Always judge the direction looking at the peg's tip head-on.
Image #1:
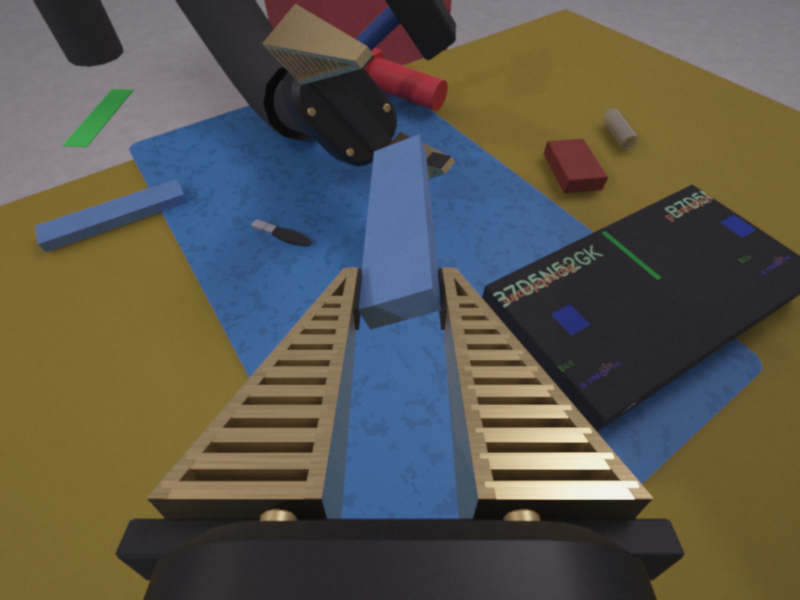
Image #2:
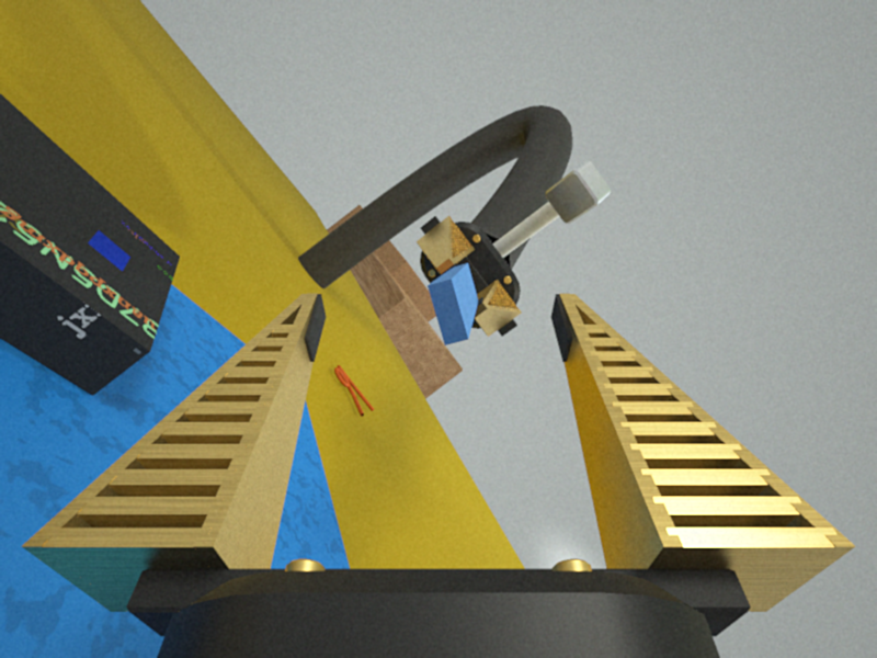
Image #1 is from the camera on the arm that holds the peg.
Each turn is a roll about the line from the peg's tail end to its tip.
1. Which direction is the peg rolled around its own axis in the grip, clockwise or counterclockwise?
clockwise
